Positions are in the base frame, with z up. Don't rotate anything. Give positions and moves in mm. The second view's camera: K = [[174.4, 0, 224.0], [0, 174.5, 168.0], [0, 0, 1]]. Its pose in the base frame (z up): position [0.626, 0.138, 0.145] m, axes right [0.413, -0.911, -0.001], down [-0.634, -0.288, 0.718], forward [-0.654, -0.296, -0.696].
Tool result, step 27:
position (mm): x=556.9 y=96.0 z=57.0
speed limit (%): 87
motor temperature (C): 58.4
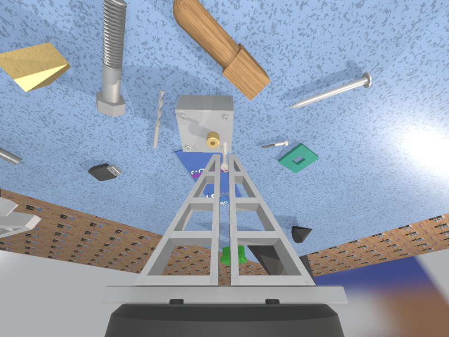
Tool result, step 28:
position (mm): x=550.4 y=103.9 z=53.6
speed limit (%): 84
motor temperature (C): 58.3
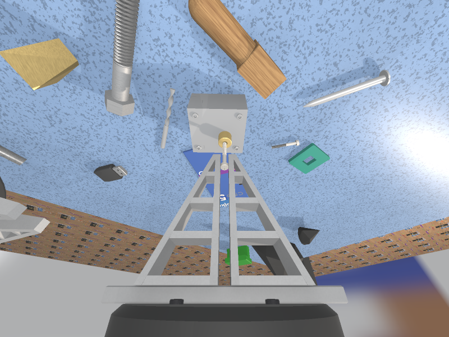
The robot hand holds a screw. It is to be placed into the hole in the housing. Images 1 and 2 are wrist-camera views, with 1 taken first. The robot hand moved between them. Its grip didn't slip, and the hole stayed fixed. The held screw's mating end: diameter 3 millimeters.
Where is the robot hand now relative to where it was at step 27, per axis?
x=-6.5 y=7.9 z=-3.4
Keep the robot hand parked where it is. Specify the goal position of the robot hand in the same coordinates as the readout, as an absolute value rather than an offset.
x=550.4 y=103.9 z=53.6
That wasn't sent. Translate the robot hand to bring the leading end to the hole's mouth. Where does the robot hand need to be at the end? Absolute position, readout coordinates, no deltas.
x=550.5 y=103.6 z=53.4
